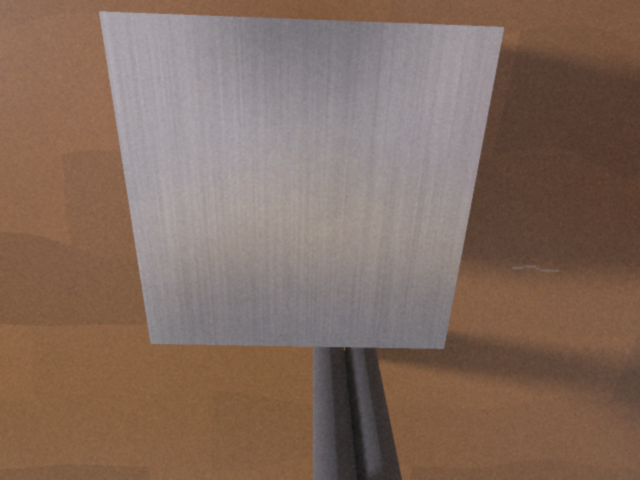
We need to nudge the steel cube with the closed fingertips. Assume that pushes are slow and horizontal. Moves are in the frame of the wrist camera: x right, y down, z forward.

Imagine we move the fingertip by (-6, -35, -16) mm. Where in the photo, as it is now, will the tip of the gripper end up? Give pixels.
(318, 212)

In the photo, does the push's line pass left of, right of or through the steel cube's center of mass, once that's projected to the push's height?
Through it

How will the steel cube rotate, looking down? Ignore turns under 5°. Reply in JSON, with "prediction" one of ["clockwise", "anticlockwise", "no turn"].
{"prediction": "no turn"}
